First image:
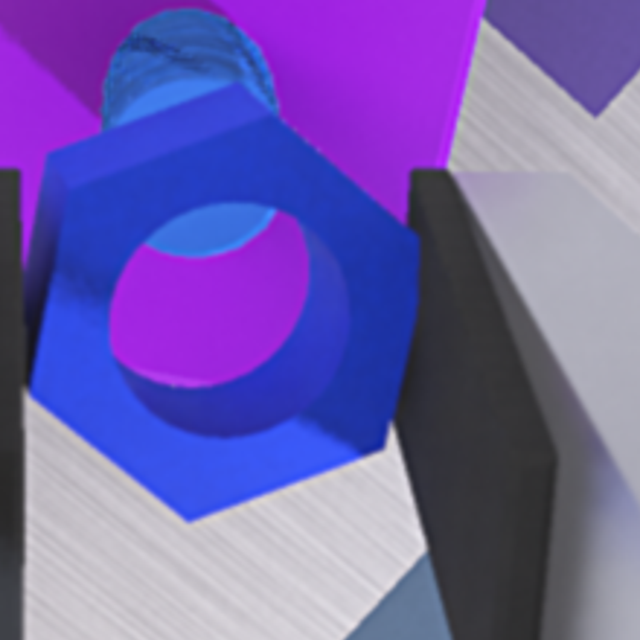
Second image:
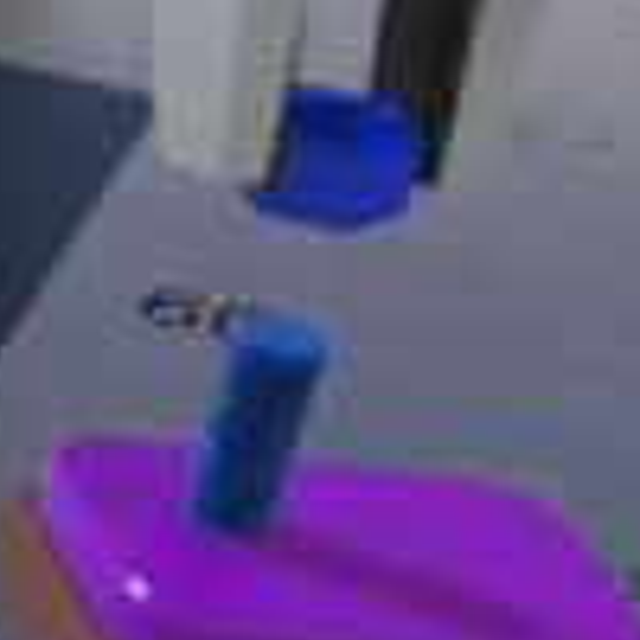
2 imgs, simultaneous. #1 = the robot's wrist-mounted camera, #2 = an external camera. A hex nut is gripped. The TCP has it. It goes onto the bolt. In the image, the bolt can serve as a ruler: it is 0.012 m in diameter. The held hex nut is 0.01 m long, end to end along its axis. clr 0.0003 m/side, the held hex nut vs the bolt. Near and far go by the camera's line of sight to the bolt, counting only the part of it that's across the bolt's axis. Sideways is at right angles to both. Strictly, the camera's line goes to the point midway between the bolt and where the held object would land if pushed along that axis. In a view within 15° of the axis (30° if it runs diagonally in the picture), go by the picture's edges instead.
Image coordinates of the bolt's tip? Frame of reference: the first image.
(193, 167)
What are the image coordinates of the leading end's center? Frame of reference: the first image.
(196, 276)
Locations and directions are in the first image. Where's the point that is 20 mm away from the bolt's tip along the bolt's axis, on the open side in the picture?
(199, 239)
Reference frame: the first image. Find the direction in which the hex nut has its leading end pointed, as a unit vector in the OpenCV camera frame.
[-0.11, -0.26, 0.96]
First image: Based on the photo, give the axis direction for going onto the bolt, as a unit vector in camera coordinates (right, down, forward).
[0.05, -0.26, 0.96]
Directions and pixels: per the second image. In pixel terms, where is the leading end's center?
(317, 194)
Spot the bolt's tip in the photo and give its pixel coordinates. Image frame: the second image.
(284, 332)
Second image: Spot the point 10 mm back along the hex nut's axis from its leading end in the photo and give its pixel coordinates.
(330, 122)
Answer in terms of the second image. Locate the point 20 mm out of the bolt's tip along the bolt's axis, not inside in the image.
(331, 189)
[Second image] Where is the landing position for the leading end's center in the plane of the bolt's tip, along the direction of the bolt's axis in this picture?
(275, 322)
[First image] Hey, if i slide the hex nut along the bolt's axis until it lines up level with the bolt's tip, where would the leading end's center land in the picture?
(191, 207)
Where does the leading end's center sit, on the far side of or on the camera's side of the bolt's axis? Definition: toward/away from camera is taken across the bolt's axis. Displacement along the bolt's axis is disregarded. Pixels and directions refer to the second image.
far side
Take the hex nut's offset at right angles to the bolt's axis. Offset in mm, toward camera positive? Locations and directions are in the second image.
-2.1 mm
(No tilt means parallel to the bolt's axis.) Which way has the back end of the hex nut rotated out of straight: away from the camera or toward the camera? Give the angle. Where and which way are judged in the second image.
Toward the camera, 6°
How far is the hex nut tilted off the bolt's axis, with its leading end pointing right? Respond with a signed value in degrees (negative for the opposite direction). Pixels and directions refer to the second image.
7
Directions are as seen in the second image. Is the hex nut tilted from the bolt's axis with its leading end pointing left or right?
right
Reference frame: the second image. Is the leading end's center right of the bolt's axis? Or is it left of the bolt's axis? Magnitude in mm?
left, 1.4 mm
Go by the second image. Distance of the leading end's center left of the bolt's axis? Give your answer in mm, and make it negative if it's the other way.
1.4
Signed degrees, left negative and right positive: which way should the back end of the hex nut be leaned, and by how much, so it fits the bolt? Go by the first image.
-9°
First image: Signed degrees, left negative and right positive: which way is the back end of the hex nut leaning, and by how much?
+9°
